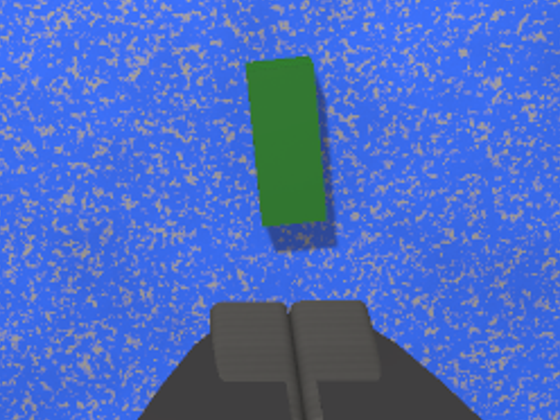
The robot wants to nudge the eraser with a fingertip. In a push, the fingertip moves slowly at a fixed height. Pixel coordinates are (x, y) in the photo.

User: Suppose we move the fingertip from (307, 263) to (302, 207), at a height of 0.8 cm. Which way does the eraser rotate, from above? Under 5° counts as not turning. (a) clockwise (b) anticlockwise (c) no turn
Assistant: c
